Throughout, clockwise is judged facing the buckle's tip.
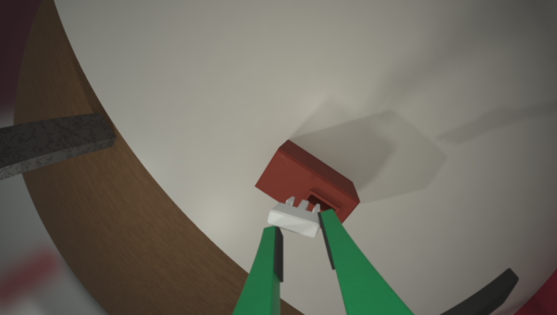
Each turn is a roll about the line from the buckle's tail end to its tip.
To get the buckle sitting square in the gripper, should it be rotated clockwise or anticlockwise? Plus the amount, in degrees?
32° clockwise
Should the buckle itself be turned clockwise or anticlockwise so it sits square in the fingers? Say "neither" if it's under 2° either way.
clockwise
